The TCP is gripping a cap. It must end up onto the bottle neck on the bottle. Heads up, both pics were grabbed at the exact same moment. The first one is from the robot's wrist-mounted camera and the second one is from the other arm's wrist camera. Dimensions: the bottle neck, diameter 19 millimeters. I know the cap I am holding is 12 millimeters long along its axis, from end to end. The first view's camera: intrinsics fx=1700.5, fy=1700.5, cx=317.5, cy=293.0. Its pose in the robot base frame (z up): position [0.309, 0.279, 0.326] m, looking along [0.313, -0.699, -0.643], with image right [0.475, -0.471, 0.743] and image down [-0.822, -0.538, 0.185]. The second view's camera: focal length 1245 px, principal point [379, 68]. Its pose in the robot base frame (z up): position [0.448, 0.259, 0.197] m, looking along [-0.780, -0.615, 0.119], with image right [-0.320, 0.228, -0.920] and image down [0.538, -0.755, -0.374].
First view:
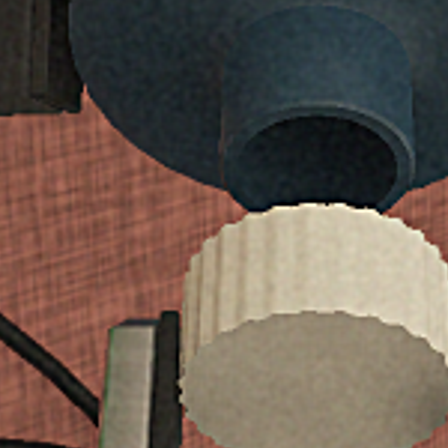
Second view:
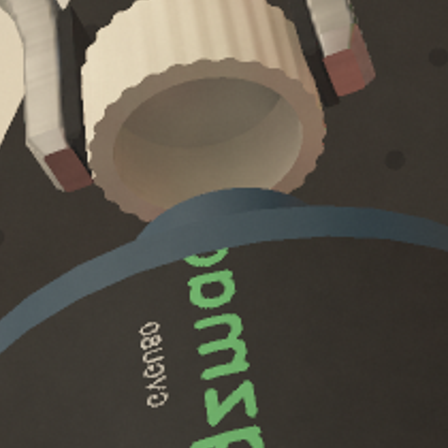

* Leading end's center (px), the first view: [317, 289]
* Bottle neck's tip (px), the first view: [317, 171]
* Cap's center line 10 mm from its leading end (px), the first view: [317, 379]
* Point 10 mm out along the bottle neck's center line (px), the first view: [317, 251]
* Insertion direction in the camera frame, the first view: [0.00, -0.79, 0.61]
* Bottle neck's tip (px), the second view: [229, 254]
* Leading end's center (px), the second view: [209, 147]
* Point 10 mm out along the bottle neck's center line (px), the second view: [215, 178]
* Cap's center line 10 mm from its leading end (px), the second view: [197, 83]
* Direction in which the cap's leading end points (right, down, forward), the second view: [0.23, 0.66, -0.72]
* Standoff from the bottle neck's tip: 14.5 mm
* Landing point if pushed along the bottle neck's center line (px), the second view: [228, 255]
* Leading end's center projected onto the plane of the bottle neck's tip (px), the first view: [317, 171]
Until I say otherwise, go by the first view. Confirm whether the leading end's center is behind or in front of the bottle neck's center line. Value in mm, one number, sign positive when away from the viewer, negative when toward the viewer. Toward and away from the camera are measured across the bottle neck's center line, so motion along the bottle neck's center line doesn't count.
0.1
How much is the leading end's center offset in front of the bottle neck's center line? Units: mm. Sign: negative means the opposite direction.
-0.1
